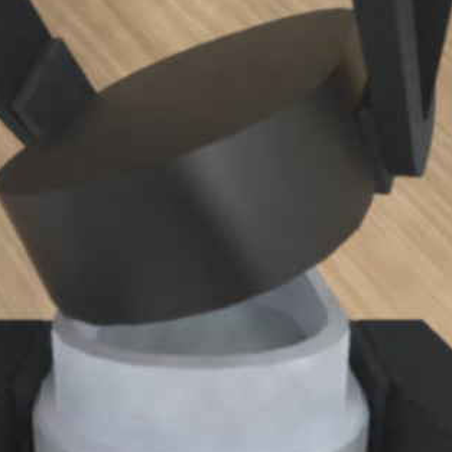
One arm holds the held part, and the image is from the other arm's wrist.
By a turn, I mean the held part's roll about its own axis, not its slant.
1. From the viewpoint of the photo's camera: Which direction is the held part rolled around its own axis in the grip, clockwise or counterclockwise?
Counterclockwise

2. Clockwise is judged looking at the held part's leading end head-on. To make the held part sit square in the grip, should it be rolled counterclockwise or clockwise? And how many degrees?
10° counterclockwise
